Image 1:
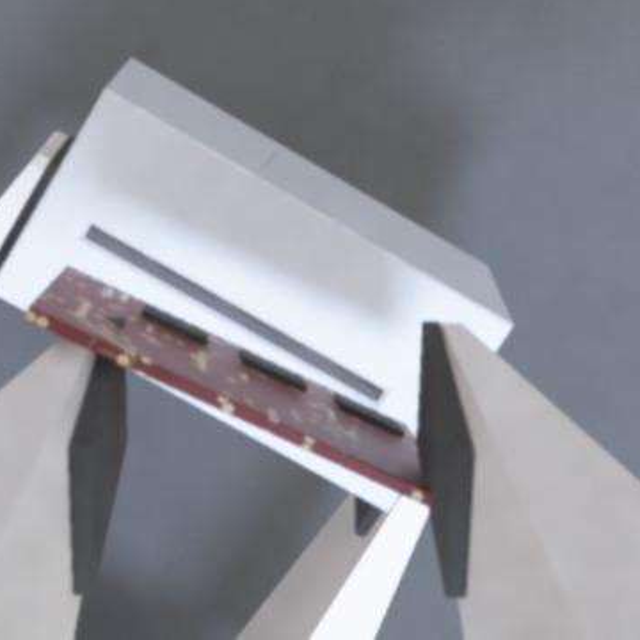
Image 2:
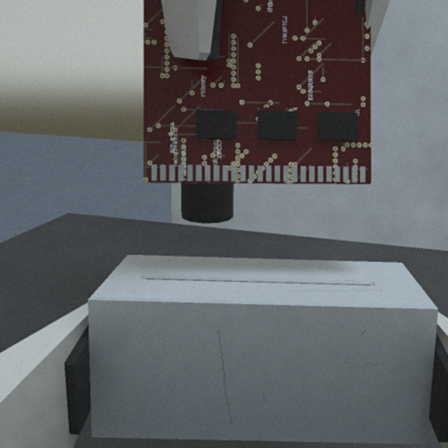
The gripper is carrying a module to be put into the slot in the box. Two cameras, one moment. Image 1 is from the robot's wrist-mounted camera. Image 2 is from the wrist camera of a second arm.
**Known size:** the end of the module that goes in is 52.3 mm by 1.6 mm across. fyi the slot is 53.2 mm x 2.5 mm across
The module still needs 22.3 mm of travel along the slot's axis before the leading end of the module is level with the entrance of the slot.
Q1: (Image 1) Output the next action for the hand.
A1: Tilt the module's back end 3° left and 12° away from the camera, pivoting on its leading end. Roll it 5° clockwise, as seen from its back end. Shift the module 1 mm left and 3 mm away from the camera. Then slide it straight in.

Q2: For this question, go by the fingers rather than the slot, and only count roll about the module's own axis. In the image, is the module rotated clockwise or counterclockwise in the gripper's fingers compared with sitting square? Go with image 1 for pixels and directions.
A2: clockwise

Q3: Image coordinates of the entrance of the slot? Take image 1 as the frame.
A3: [236, 316]

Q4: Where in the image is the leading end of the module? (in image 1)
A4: [236, 349]

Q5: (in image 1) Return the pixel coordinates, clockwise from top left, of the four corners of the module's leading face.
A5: [72, 266], [401, 421], [396, 431], [66, 276]

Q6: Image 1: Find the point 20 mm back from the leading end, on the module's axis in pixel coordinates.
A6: [241, 375]

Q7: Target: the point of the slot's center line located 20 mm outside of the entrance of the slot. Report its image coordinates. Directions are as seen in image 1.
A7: [229, 363]

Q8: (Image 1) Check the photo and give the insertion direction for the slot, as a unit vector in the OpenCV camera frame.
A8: [0.00, -0.22, 0.98]

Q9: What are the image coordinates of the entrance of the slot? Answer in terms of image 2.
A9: [258, 280]

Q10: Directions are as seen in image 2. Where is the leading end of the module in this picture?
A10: [259, 183]

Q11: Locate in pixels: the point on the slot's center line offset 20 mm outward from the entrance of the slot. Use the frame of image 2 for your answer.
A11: [261, 195]

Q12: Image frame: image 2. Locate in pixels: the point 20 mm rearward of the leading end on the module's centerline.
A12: [259, 96]

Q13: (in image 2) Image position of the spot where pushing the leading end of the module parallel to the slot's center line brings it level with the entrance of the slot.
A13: [256, 276]

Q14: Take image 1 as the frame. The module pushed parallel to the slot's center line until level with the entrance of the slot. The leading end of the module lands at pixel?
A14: [243, 298]
